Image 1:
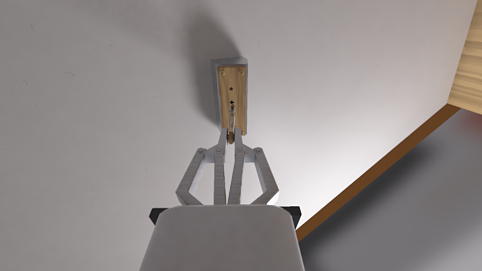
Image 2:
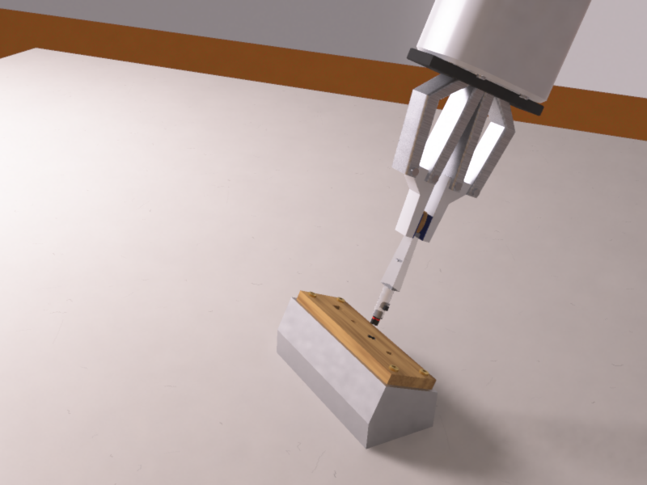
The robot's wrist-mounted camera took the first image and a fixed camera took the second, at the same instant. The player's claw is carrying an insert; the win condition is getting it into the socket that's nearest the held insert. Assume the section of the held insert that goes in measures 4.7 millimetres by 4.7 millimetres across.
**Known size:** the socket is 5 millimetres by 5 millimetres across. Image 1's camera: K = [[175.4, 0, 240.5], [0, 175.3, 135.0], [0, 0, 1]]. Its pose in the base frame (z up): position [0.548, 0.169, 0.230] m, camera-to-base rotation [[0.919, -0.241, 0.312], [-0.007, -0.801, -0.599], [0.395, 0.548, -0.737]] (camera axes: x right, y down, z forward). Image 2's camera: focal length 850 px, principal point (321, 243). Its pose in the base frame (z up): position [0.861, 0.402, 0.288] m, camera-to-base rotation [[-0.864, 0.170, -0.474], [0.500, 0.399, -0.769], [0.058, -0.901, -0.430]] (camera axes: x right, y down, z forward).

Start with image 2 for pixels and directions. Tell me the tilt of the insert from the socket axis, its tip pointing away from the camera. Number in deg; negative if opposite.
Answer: -1
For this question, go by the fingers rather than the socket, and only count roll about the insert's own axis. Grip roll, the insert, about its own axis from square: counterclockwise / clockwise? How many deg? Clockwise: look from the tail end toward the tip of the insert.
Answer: Unclear from this view: probably between 31 degrees clockwise and 24 degrees counterclockwise. I'd look again from closer, or from another side.
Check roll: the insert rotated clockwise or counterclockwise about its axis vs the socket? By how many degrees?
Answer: Unclear from this view: somewhere between 35 degrees clockwise and 20 degrees counterclockwise. A closer look or another angle would help.
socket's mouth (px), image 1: (231, 102)
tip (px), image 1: (232, 106)
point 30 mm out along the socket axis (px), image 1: (231, 114)
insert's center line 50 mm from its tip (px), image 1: (231, 129)
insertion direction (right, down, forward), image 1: [-0.01, -0.60, 0.80]
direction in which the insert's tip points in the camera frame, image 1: [-0.01, -0.62, 0.78]
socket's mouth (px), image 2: (371, 337)
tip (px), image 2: (373, 324)
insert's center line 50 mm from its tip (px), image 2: (408, 243)
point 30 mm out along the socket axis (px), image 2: (392, 290)
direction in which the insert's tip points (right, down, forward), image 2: [-0.37, 0.91, 0.19]
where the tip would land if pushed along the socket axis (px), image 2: (368, 335)
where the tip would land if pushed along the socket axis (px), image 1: (232, 103)
